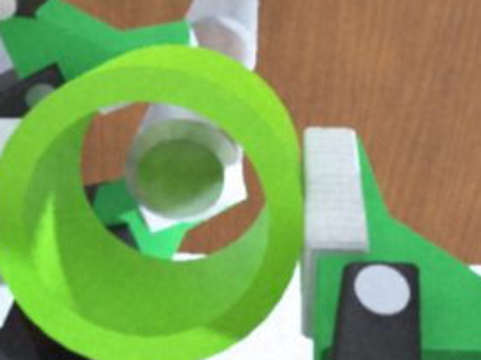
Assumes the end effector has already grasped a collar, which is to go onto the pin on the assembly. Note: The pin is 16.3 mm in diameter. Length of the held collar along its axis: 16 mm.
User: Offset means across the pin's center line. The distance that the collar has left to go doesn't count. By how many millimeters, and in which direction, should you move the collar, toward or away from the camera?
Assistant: 3.3 mm away from the camera
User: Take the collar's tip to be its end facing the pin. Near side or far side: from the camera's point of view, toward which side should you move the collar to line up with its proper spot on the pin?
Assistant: Far side
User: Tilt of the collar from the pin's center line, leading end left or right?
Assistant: Right
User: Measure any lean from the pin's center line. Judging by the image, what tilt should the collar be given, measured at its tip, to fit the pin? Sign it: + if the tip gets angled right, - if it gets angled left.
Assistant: -5°
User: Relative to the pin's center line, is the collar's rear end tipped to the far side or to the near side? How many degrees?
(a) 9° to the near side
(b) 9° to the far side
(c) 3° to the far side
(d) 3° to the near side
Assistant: a
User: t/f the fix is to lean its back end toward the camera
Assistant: false
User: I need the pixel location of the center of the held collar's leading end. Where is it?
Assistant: (176, 167)
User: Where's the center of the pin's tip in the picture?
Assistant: (180, 179)
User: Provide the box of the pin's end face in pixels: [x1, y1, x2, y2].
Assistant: [135, 138, 225, 218]
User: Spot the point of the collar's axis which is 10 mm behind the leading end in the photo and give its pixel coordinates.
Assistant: (159, 198)
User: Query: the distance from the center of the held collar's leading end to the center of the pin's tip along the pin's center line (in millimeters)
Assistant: 2.9 mm
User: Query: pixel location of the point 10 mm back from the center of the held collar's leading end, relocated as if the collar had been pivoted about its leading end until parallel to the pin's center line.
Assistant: (163, 212)
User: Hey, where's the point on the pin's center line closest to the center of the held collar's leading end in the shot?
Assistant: (177, 190)
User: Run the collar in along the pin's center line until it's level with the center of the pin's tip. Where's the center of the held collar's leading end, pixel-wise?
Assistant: (179, 156)
